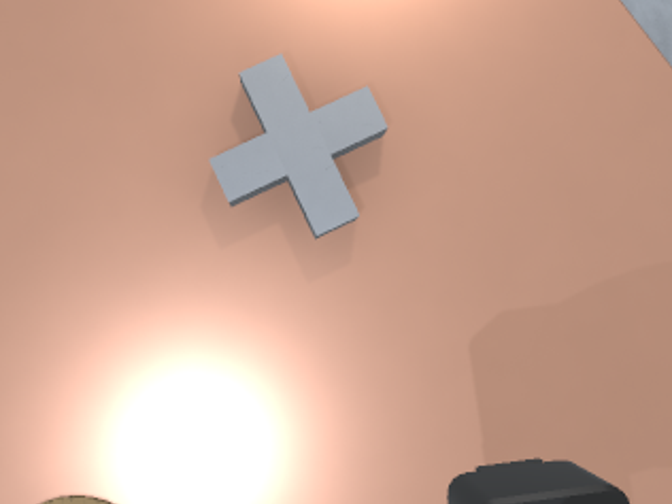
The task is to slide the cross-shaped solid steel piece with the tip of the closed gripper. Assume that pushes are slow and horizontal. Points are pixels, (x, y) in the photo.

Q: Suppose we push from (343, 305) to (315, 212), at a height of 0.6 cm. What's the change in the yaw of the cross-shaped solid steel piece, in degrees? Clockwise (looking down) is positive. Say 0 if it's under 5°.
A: 0
